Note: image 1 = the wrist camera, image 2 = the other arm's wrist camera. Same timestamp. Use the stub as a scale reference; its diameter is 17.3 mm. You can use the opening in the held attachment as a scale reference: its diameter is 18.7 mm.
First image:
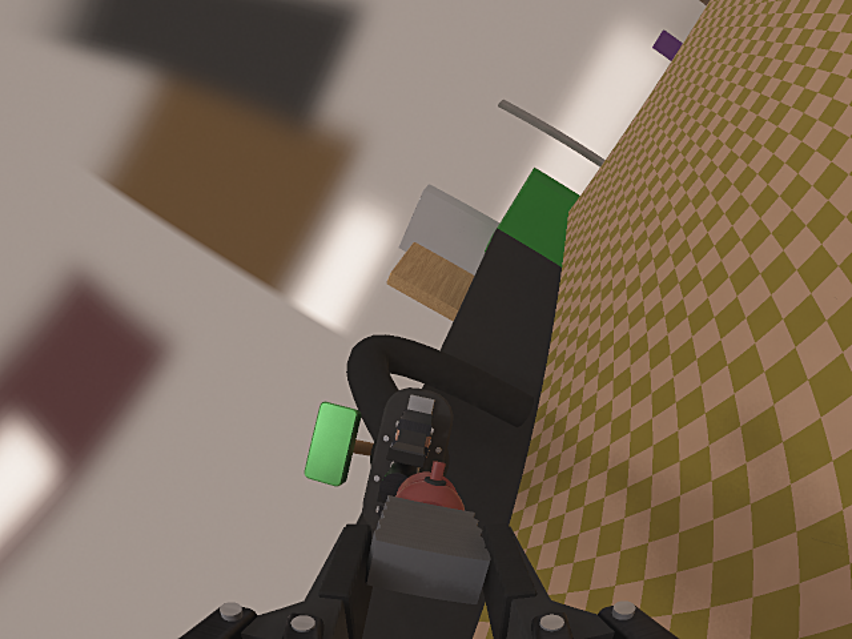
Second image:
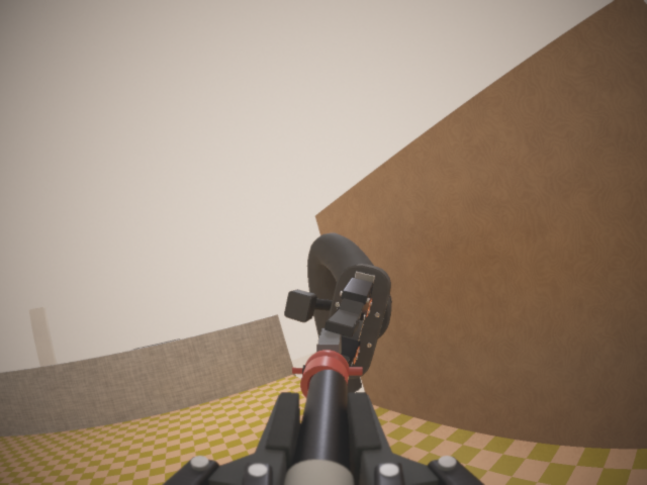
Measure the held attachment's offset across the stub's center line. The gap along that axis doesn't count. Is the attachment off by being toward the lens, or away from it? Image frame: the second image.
Away from the lens, 14.9 mm.

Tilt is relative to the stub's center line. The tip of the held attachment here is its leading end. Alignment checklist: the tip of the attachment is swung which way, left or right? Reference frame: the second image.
left

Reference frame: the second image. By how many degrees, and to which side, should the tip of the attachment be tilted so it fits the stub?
2° to the right

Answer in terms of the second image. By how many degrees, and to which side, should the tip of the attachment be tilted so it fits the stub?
2° to the right

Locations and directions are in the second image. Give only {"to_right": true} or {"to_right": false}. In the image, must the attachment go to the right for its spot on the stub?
{"to_right": true}

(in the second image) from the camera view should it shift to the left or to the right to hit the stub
to the right

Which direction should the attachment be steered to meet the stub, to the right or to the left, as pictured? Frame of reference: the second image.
It should be steered to the right.
